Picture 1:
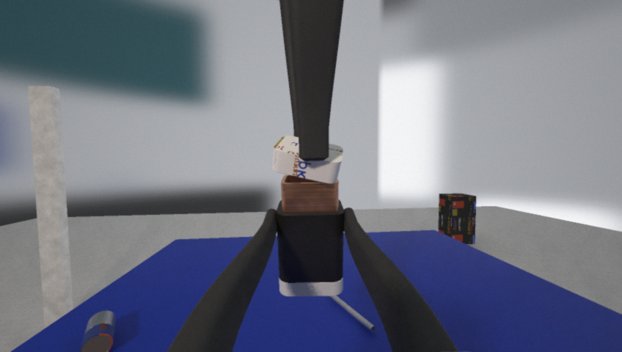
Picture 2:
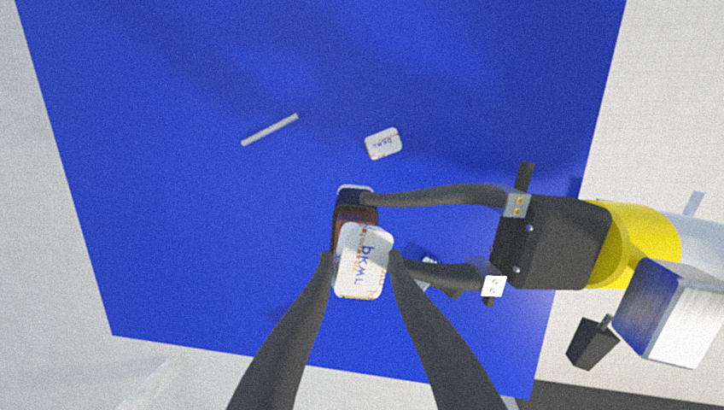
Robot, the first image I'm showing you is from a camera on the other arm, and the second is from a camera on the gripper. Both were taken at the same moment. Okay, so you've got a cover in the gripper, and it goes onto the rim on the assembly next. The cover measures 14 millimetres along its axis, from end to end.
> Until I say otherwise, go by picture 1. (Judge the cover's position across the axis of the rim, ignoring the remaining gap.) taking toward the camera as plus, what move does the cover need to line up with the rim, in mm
-2.7 mm

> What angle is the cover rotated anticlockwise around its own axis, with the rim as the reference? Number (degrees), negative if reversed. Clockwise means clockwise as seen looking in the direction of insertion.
-9

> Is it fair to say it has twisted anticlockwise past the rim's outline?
No

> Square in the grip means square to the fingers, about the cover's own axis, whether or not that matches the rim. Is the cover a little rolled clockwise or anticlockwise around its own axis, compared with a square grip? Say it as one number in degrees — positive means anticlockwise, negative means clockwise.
-15

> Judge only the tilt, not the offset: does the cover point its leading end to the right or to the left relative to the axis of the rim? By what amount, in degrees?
9° left

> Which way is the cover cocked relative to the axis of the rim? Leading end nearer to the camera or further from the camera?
Further
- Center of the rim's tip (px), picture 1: [309, 178]
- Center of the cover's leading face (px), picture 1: [306, 168]
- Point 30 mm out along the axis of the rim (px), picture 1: [309, 132]
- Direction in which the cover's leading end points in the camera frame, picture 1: [-0.15, 0.86, 0.48]
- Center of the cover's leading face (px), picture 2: [357, 256]
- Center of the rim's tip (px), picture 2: [353, 247]
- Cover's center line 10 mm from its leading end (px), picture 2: [362, 262]
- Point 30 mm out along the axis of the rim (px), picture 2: [352, 272]
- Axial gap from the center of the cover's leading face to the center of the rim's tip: 0.0076 m
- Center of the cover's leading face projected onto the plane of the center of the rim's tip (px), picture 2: [357, 250]
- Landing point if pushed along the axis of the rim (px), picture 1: [307, 179]

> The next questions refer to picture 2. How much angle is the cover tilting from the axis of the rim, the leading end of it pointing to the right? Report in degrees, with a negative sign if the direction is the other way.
-16

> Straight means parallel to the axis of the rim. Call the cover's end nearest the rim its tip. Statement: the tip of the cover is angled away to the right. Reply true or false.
false

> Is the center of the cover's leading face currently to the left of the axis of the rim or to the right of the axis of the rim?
Right

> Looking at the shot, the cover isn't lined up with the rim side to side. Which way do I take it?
Left

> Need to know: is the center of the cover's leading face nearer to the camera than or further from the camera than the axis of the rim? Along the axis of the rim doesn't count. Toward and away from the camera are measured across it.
Further

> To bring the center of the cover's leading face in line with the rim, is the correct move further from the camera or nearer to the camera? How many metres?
0.0020 m nearer
